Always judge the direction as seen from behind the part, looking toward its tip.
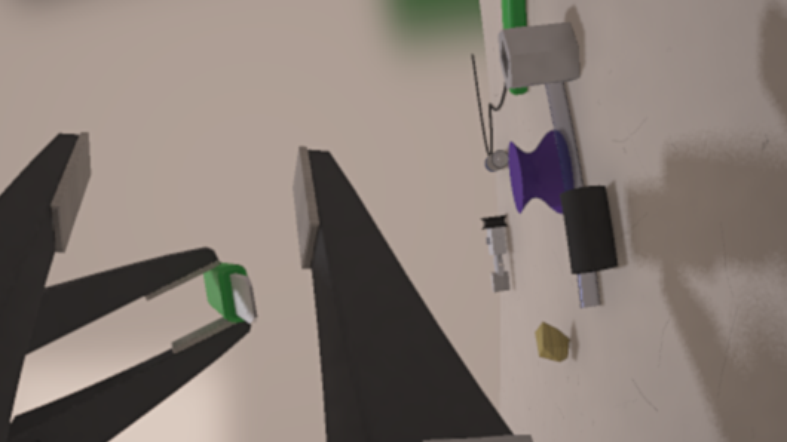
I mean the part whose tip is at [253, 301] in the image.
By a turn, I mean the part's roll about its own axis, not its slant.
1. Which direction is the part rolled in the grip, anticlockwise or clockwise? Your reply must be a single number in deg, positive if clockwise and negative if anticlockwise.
-17
